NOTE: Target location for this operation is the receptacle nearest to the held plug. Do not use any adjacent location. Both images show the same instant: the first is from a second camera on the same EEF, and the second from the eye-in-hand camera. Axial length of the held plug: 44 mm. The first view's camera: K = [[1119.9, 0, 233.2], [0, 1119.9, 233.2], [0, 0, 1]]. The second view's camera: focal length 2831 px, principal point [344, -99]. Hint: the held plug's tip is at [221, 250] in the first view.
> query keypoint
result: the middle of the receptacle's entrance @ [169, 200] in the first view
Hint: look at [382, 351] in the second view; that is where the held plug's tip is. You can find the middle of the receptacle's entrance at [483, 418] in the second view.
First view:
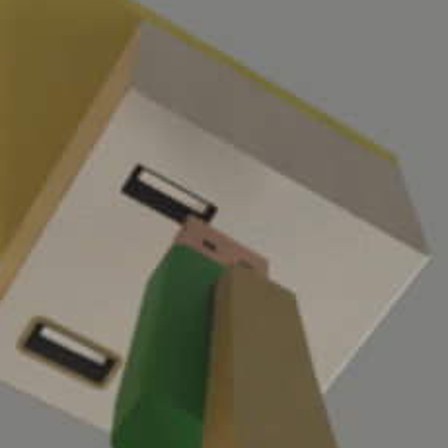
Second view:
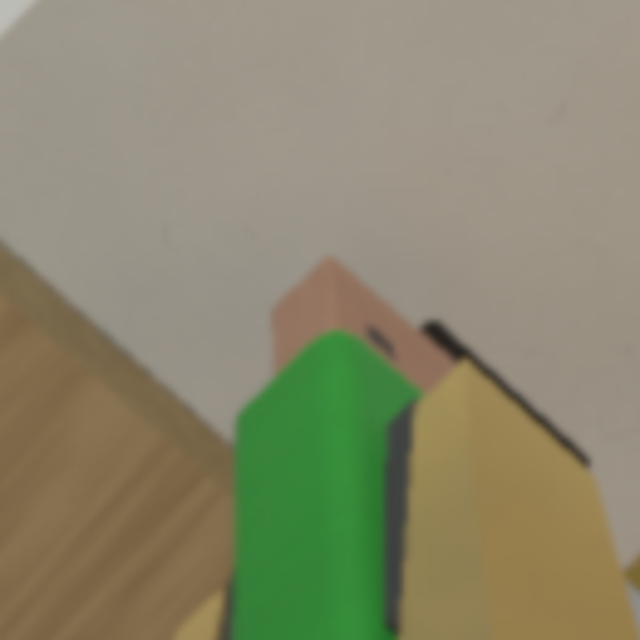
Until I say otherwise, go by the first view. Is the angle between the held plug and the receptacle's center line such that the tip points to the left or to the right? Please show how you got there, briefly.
Tip at [221, 250]
30 mm back along its center line: [203, 374]
If it were straight, that would be at [221, 384]
The difference has a component of 18.3 px to the left
At about 9.69 px/mm, that's 18.3 / 9.69 = 1.9 mm
Its tail end leans asin(1.9 / 30) = 4° that way, so its tip points to the right
=> Right

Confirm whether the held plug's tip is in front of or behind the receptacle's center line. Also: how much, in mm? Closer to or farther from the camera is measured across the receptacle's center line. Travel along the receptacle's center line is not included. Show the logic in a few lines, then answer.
The first view: tip at [221, 250], receptacle at [169, 200]
The second view: tip at [382, 351], receptacle at [483, 418]
Let g be the gap along the axis, d the offset away from the first view's camera, and s the offset to the right in the first view
s ≈ 6.9 mm
In the first view it looks 5.7 mm out along the axis: 0.42 g + 0.9 d - 0.05 s = 5.7
In the second view it looks -3.7 mm out along the axis: 0.43 g - 0.85 d - 0.3 s = -3.7
Solving: g = 4.9 mm, d = 4.4 mm
=> 4.4 mm behind

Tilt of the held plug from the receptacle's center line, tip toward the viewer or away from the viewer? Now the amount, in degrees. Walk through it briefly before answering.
If it were straight, the held plug would be seen about 28° from end-on
It's seen about 26° from end-on
Its tail end leans 28 - 26 = 2° toward the viewer, so its tip points away from the viewer
=> 2° away
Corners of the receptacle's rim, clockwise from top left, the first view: [137, 162], [220, 208], [201, 236], [119, 191]
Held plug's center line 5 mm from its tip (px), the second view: [386, 396]
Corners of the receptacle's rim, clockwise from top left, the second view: [371, 374], [433, 315], [595, 461], [532, 519]
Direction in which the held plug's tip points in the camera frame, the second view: [-0.03, -0.30, 0.95]
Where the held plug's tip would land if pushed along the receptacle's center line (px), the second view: [382, 313]
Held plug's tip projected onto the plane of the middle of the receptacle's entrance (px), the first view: [221, 232]
